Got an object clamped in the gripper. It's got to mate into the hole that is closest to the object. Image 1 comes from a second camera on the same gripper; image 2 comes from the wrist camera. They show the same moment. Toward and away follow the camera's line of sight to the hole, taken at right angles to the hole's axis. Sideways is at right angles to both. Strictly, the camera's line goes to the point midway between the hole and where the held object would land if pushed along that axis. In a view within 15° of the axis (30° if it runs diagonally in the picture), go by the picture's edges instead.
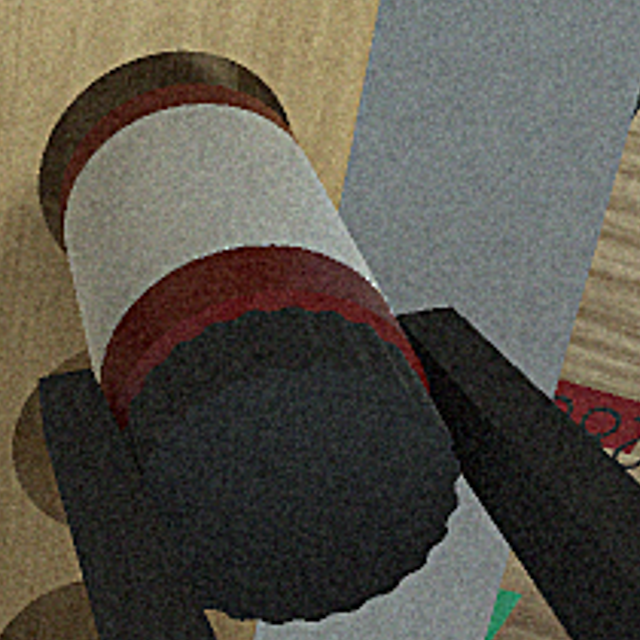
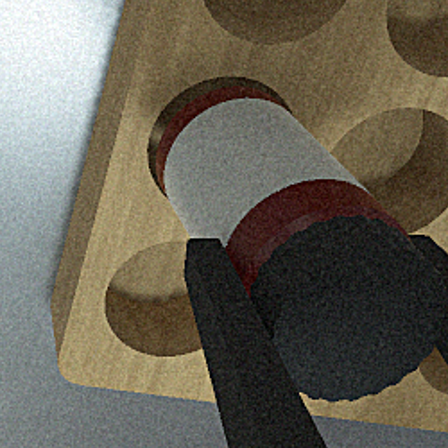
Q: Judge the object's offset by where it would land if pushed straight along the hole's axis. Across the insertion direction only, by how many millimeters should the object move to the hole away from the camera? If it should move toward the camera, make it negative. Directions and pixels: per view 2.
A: +1.5 mm
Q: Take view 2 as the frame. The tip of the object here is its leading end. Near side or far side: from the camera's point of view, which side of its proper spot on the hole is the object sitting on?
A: Near side
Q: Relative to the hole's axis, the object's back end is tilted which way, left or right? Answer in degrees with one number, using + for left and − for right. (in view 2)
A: -5
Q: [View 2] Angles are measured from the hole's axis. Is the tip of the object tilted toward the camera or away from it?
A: toward
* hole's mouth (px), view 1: [165, 173]
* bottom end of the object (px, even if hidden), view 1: [180, 192]
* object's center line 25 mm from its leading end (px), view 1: [210, 273]
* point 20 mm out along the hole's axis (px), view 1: [203, 233]
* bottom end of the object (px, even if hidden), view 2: [223, 150]
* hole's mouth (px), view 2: [221, 147]
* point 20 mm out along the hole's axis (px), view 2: [241, 183]
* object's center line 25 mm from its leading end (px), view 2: [259, 197]
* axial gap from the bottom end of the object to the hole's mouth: 4.5 mm
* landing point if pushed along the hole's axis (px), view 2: [219, 143]
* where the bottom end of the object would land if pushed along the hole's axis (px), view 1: [172, 179]
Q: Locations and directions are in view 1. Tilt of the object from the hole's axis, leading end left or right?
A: right
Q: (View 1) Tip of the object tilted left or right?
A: Right
